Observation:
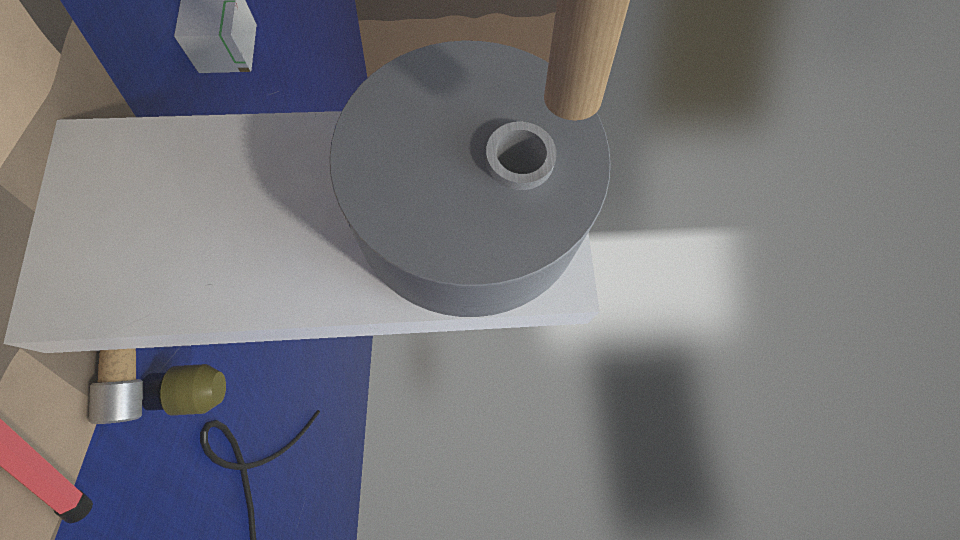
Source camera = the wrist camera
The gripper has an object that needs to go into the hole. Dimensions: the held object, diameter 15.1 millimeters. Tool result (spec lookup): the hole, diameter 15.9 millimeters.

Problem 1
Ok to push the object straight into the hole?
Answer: No. Tilt the object's back end 4° to the right and 6° nearer to the camera, pivoting on its tip. Move the object 10 mm to the left and 3 mm nearer to the camera. Then slide it straight in.
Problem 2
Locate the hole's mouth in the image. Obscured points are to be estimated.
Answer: (521, 151)
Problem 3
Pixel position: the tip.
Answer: (572, 98)
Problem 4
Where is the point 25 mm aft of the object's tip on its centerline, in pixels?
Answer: (590, 13)
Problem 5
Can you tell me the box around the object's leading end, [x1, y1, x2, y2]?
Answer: [544, 77, 601, 120]
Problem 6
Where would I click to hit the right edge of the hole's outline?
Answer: (546, 157)
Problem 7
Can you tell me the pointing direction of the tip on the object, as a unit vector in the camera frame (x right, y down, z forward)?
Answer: [0.01, 0.44, 0.90]
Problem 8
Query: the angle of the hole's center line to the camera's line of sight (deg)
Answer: 33°
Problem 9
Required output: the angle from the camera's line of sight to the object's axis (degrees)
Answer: 45°
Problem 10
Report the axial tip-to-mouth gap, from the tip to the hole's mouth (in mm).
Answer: 26 mm
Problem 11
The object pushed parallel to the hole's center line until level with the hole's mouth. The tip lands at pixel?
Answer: (555, 151)
